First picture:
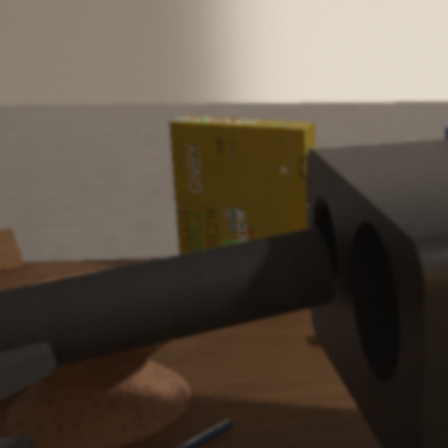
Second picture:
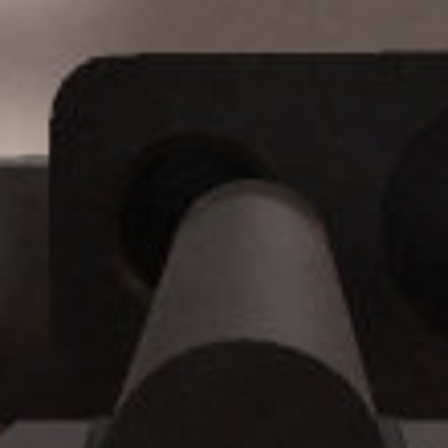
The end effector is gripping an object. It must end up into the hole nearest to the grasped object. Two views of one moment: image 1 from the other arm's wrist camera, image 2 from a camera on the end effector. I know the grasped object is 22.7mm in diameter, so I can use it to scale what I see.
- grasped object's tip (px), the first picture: [322, 265]
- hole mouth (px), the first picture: [324, 241]
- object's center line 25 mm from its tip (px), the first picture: [237, 284]
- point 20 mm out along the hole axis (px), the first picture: [257, 249]
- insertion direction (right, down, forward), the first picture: [0.94, -0.09, 0.34]
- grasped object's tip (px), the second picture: [251, 256]
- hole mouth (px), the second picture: [195, 226]
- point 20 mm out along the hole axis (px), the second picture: [183, 240]
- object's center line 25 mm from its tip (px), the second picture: [250, 297]
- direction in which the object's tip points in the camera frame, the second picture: [0.01, -0.07, 1.00]
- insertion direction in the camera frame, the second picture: [0.04, 0.02, 1.00]
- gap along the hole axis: 3.0 mm
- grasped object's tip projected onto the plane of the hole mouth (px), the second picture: [252, 254]
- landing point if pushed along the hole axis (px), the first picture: [332, 264]
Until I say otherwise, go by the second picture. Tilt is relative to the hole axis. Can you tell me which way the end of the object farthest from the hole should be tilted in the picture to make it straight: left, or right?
Left
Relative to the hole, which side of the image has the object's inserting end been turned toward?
Left
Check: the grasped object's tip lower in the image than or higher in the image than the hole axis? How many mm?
4.1 mm lower
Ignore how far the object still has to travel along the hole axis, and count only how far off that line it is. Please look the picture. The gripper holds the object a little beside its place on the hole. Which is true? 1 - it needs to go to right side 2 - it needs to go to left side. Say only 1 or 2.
2
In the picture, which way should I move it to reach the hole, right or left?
left
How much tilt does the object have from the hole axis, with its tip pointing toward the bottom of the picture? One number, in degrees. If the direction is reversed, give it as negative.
-5.1
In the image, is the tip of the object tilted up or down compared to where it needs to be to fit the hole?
up
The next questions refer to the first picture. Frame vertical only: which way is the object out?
Toward the bottom
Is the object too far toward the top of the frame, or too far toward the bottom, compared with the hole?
Too far toward the bottom
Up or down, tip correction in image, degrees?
Down 5.3°
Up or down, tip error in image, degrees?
Up 5.3°
